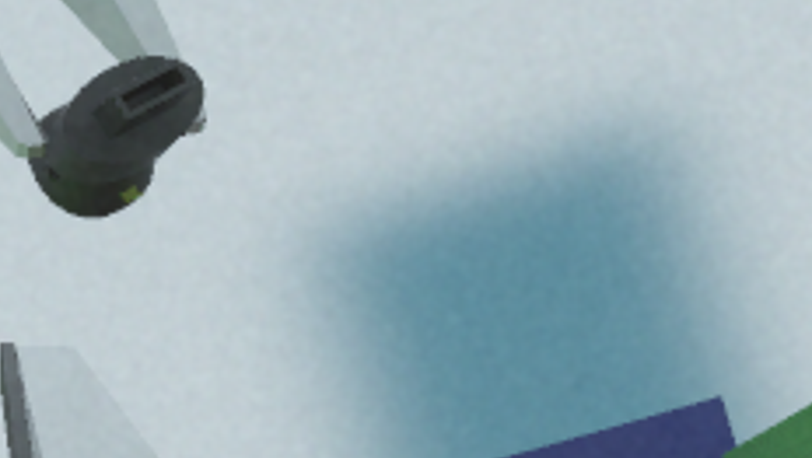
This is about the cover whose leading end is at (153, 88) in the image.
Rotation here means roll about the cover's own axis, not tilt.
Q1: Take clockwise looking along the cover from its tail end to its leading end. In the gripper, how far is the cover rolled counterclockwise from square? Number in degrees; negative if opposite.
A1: -18
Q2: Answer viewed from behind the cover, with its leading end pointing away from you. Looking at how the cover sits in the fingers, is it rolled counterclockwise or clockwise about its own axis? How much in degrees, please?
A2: clockwise, 18 deg
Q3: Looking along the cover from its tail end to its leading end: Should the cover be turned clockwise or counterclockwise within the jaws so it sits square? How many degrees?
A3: counterclockwise, 18 deg
